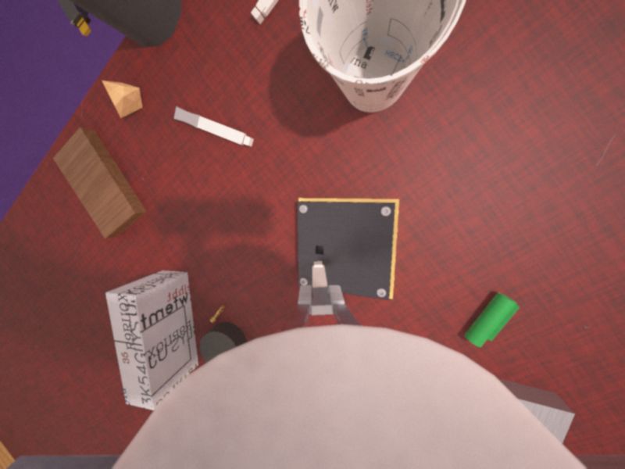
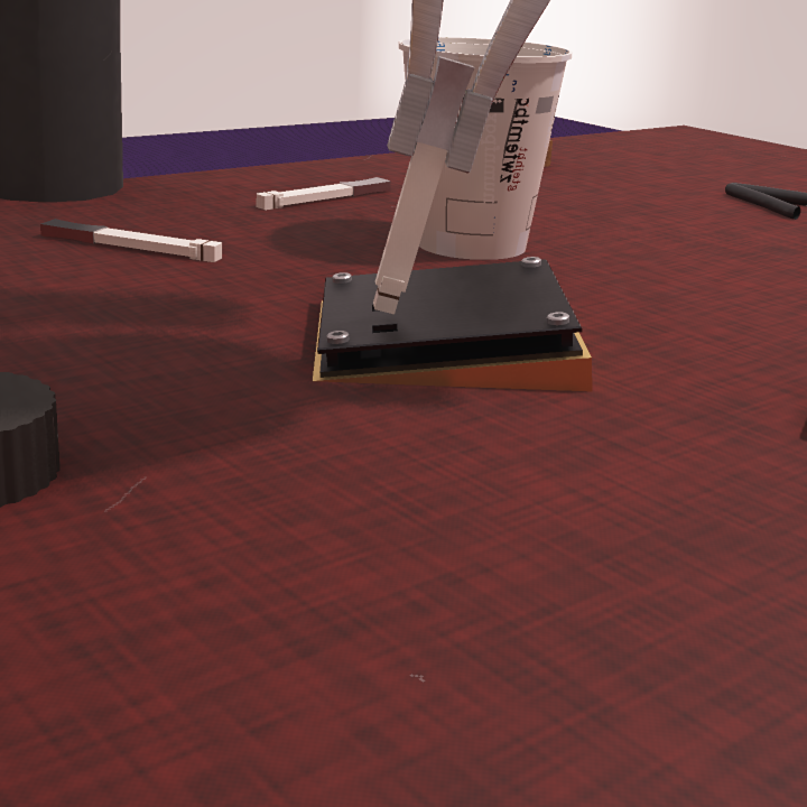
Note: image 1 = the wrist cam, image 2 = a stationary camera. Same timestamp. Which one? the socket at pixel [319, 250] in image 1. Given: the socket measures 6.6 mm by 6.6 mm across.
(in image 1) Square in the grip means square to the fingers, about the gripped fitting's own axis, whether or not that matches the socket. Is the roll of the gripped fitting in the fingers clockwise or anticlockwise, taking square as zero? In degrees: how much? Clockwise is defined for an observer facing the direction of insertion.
Unclear from this view: somewhere between 5 degrees clockwise and 27 degrees anticlockwise. I'd look again from closer, or from another side.

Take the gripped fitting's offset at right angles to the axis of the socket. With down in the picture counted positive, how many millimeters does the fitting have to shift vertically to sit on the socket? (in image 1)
-10.9 mm

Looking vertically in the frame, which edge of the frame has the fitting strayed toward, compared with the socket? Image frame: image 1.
The bottom edge

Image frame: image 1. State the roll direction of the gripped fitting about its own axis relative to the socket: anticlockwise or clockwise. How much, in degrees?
Unclear from this view: probably between 2 degrees clockwise and 30 degrees anticlockwise. A closer look or another angle would help.

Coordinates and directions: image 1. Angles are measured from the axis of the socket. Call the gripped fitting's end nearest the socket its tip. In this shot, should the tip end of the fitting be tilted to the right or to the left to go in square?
It should be tilted to the right.

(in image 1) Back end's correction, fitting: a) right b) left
b
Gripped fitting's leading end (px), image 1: (318, 265)
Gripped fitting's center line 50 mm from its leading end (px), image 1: (320, 292)
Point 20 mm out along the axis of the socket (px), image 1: (309, 257)
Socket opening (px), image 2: (383, 306)
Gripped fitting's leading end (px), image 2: (383, 308)
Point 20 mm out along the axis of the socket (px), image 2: (377, 239)
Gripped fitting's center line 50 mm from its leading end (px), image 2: (435, 134)
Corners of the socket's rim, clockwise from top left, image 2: (372, 304), (395, 302), (395, 309), (372, 311)
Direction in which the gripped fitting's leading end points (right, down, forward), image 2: [-0.28, 0.90, 0.34]
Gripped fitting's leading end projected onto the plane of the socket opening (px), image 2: (384, 318)
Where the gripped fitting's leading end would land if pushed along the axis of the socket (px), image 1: (319, 264)
